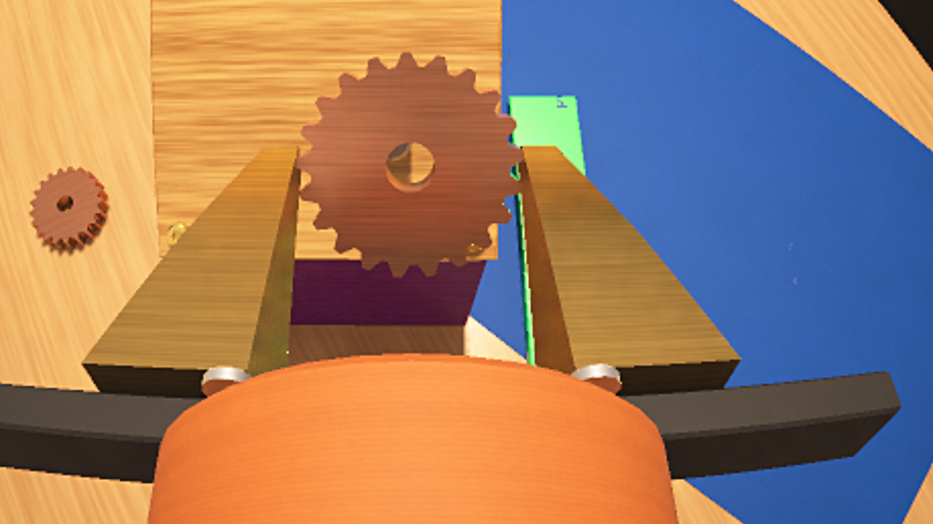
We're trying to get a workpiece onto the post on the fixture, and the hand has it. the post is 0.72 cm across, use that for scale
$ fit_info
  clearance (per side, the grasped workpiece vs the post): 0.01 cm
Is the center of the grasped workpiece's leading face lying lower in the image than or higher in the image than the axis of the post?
Lower
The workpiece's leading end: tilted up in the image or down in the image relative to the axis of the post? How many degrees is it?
0°
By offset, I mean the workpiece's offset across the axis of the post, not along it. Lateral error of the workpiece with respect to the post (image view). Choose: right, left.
Right
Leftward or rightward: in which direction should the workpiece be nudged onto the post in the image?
Leftward
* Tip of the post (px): (390, 139)
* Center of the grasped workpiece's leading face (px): (410, 160)
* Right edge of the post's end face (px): (408, 139)
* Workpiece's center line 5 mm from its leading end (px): (410, 164)
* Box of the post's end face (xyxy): [372, 121, 408, 157]
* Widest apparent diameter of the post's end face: 37 px
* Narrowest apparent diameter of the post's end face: 36 px
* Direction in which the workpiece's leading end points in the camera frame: [-0.02, -0.17, 0.98]
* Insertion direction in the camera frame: [-0.02, -0.17, 0.98]
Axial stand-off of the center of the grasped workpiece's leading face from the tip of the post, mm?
Hard to tell from nearly end-on: about 0 to 12 mm. A side view would help.
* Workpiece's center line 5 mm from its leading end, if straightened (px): (410, 164)
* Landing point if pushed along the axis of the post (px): (410, 157)
